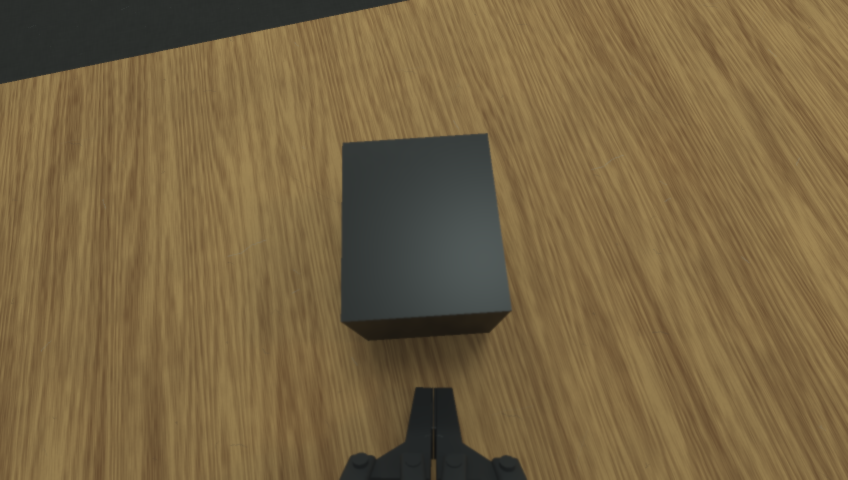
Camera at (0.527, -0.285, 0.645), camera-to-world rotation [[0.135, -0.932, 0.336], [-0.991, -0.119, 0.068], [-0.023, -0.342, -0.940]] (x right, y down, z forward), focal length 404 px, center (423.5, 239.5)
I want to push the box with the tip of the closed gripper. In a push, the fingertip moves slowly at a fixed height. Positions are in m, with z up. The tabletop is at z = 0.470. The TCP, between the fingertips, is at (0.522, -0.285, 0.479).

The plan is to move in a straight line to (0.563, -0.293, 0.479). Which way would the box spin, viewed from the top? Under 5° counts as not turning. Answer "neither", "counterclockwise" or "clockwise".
counterclockwise
